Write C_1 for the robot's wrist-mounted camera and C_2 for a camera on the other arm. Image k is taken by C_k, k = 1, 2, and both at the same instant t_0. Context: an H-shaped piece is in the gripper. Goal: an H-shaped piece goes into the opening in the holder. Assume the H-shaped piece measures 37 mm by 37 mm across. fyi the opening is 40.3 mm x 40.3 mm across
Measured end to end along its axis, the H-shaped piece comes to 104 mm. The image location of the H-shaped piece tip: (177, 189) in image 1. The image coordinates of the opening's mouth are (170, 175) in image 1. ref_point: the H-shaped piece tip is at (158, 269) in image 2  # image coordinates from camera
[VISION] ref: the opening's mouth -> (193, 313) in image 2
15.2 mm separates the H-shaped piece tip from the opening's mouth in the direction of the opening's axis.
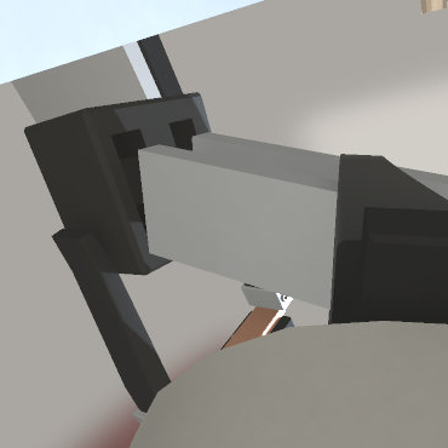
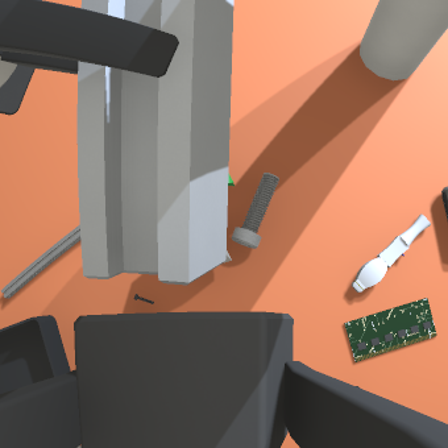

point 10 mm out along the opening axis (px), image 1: (187, 173)

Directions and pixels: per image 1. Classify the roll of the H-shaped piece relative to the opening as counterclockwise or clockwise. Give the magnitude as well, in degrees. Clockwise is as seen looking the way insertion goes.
clockwise, 1°

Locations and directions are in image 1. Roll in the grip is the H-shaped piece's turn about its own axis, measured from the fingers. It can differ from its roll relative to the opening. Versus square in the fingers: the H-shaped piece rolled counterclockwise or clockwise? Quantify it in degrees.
clockwise, 5°
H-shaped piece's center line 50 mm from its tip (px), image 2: (158, 124)
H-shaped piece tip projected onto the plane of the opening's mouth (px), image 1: (152, 192)
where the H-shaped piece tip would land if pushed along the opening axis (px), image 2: (158, 313)
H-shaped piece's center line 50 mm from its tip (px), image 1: (297, 218)

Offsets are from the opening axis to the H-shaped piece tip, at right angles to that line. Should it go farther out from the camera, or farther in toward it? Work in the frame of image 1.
Farther out from the camera, 11 mm.

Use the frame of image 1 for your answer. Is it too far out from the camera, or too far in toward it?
Too far in toward the camera, 11 mm.
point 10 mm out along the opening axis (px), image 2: (193, 284)

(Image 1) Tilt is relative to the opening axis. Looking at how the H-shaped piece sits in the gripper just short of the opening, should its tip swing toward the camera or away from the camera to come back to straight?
Its tip should swing 10° away from the camera.

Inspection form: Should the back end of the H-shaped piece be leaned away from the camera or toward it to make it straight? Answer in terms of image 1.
The back end should be leaned 10° toward the camera.

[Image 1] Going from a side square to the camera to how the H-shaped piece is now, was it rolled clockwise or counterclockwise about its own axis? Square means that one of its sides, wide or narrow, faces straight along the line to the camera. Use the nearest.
counterclockwise
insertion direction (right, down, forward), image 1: [-0.83, -0.02, 0.55]
